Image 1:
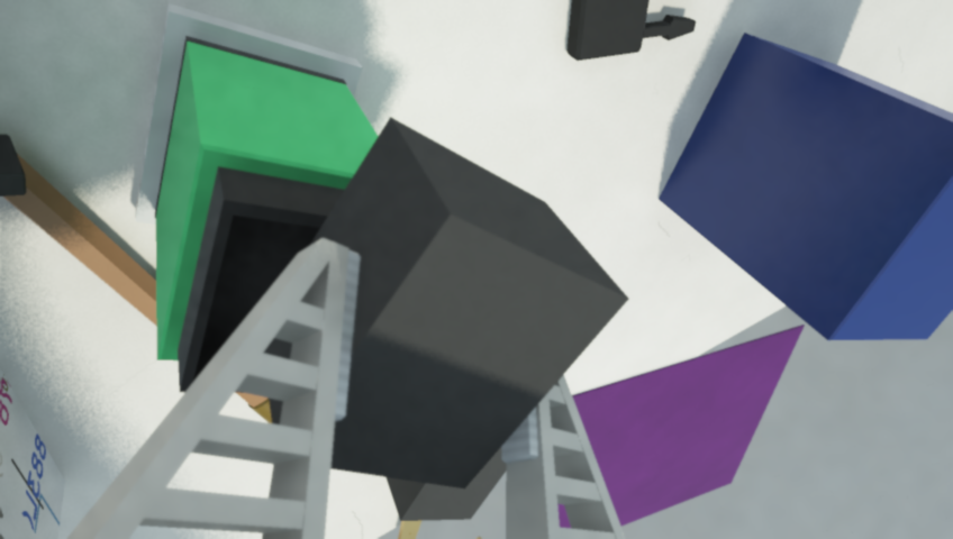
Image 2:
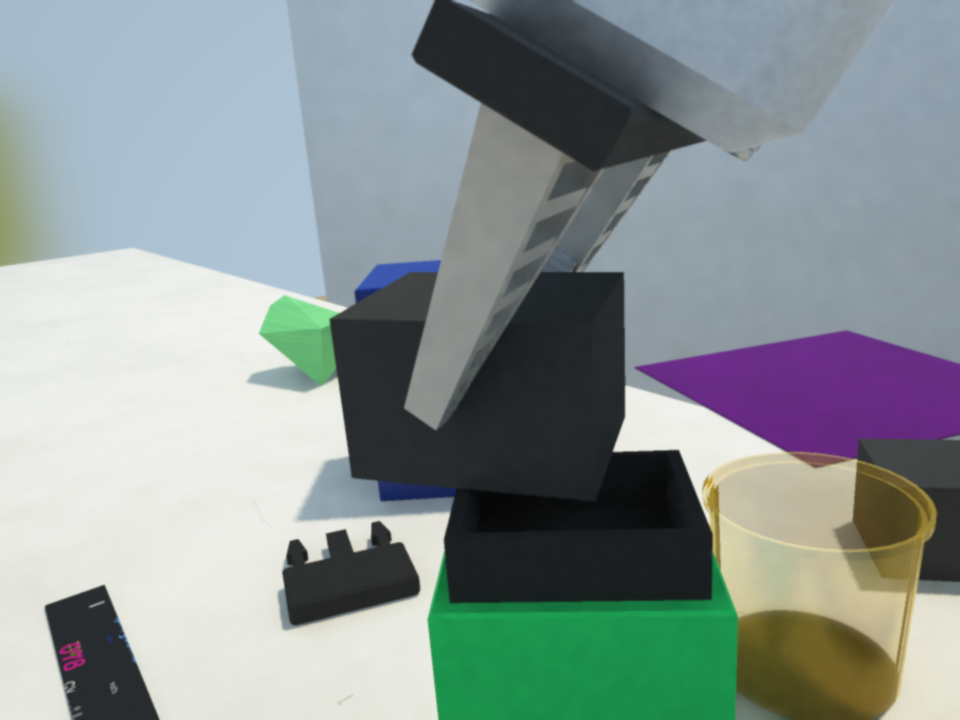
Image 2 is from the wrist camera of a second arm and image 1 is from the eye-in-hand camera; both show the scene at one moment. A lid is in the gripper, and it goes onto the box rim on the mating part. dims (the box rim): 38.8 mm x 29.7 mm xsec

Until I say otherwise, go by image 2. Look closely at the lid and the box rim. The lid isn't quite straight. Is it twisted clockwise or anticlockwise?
clockwise
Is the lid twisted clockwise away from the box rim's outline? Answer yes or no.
Yes
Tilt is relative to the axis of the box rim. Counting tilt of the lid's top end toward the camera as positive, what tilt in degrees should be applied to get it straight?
-2°
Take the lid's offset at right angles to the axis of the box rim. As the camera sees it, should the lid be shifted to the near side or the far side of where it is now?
the near side
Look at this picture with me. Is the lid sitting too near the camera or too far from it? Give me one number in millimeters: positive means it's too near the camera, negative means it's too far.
-17 mm
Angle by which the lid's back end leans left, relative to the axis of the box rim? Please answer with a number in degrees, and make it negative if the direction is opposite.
0
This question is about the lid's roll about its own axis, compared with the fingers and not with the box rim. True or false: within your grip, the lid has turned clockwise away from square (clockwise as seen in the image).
False
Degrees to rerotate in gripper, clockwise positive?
+3°
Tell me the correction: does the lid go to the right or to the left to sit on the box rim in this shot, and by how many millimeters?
To the right, 13 millimeters
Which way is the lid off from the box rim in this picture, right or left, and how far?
Left, 13 mm
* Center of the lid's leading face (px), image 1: (405, 261)
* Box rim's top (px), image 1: (292, 311)
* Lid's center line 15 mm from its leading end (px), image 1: (430, 314)
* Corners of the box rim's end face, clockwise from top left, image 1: (223, 199), (407, 228), (342, 393), (179, 392)
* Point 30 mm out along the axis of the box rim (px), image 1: (327, 445)
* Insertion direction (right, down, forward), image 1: [-0.38, -0.57, 0.73]
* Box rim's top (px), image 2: (572, 490)
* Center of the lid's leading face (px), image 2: (496, 446)
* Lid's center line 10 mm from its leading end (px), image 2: (493, 396)
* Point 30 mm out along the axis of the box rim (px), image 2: (565, 311)
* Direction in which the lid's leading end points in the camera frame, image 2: [0.07, 0.94, 0.32]
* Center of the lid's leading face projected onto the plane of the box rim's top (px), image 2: (497, 451)
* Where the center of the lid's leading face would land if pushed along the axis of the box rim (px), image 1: (404, 258)
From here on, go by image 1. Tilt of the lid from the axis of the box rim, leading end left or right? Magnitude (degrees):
2° right
